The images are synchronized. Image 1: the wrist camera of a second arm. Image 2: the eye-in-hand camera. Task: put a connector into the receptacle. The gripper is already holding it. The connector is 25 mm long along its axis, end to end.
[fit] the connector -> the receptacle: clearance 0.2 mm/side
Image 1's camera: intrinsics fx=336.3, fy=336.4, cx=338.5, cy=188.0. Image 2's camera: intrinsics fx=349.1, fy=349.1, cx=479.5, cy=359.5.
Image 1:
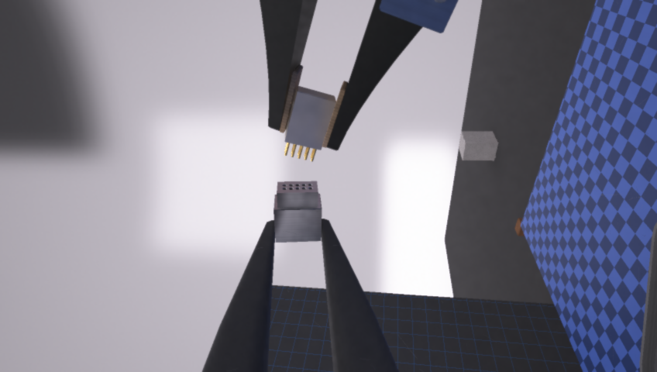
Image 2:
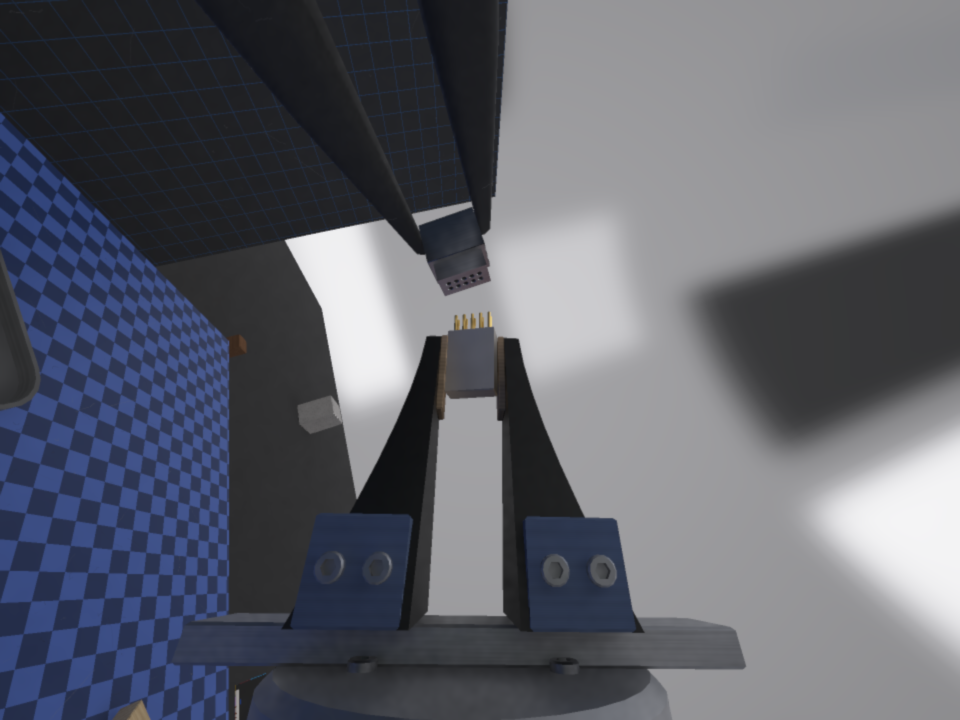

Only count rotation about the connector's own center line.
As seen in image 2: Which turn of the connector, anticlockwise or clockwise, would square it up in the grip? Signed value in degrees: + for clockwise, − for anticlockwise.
14

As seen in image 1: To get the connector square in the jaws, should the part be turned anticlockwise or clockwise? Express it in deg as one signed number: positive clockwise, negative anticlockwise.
14

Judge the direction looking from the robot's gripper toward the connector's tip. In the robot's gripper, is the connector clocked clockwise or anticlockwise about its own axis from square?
anticlockwise

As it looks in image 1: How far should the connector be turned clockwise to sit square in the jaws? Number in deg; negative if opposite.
14
